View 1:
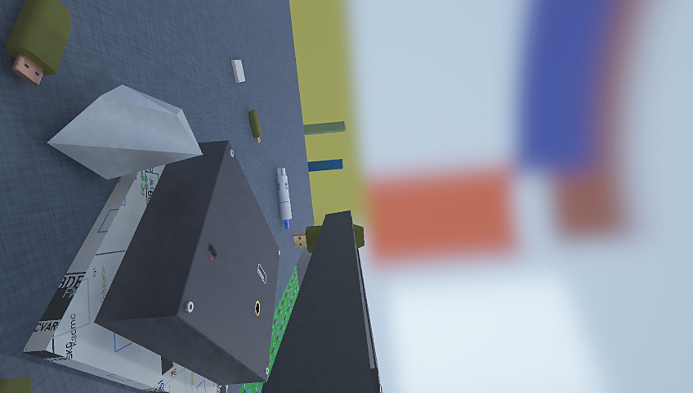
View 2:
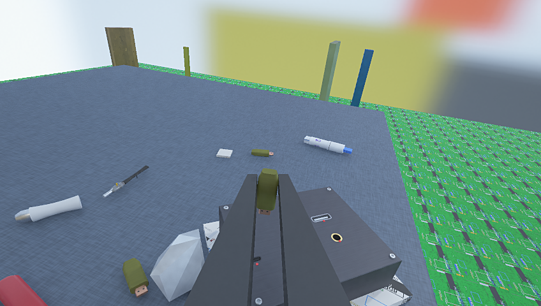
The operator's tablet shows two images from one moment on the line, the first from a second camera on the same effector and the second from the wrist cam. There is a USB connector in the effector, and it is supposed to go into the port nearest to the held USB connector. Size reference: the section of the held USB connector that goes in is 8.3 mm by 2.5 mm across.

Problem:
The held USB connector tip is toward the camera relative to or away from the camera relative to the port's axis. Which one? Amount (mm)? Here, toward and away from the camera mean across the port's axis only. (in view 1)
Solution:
9 mm away
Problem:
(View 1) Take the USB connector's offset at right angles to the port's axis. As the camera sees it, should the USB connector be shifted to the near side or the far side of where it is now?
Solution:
the near side
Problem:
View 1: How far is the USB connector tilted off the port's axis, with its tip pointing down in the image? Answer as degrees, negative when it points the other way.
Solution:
-1
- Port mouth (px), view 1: x=212, y=251
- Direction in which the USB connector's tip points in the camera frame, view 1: [-1.00, 0.07, 0.04]
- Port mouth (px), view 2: x=255, y=259
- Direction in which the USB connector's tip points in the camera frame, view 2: [-0.11, 0.86, 0.50]
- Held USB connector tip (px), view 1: x=294, y=240
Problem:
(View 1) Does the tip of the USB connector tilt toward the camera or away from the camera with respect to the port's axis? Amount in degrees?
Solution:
1° away
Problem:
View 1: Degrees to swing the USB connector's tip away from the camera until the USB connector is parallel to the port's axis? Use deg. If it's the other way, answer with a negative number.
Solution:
-1
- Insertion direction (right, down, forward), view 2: [-0.10, 0.87, 0.48]
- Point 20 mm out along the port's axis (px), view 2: x=256, y=240
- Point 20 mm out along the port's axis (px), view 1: x=253, y=247
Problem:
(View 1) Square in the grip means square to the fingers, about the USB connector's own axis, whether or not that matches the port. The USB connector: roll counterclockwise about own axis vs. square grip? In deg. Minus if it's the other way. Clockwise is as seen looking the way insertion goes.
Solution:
-6
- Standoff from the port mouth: 38 mm
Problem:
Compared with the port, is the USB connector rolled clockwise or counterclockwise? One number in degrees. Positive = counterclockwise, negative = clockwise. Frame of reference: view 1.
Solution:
-27
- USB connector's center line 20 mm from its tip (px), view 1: x=332, y=238
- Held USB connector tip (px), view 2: x=264, y=213
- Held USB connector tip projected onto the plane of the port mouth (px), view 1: x=220, y=246
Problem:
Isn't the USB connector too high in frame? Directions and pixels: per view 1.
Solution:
Yes
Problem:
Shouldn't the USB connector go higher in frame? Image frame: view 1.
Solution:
No
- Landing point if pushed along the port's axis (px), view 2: x=260, y=250
